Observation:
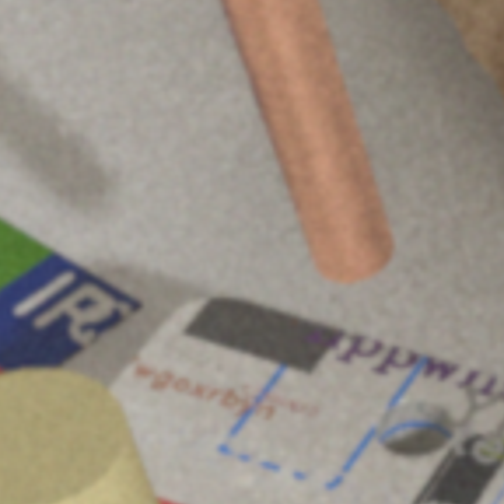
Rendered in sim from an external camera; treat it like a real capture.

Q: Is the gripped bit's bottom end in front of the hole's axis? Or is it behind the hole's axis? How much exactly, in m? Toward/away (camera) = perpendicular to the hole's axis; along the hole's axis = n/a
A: 0.000 m

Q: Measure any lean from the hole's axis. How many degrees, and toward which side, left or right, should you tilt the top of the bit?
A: 10 degrees, right

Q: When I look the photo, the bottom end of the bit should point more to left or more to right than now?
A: left

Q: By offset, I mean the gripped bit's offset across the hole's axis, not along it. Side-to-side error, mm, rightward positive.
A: -5 mm

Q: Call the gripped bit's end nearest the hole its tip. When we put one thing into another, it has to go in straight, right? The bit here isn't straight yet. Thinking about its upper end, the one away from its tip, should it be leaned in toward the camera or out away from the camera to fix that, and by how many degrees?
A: Out away from the camera, 7 degrees.

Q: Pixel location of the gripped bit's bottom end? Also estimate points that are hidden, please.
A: (355, 256)

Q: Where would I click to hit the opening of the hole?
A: (415, 426)

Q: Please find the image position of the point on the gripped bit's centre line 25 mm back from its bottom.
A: (290, 64)

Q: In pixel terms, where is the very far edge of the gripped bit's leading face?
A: (353, 232)

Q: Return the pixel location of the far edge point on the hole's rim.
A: (412, 398)

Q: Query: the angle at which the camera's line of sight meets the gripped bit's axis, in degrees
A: 44 degrees

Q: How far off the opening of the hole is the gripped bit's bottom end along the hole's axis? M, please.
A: 0.023 m

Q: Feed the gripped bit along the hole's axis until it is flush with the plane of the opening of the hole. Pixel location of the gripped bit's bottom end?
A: (369, 427)
